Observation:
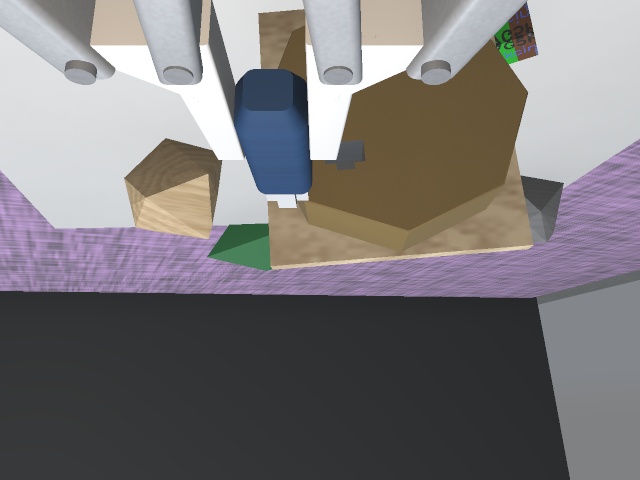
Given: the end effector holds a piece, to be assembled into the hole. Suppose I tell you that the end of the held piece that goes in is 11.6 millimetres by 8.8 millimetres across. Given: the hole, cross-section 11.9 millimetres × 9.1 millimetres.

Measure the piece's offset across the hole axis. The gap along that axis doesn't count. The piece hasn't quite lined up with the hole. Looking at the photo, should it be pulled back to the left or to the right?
It should be pulled back to the right.

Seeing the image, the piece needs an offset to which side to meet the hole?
The right

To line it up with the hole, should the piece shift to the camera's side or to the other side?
the other side

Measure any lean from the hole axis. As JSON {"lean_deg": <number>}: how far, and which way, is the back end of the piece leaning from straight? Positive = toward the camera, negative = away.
{"lean_deg": 3}

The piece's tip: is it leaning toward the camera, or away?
away

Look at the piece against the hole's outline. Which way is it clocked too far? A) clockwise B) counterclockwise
A

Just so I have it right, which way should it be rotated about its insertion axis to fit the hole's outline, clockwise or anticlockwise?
Anticlockwise

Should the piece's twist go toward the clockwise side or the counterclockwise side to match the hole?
counterclockwise
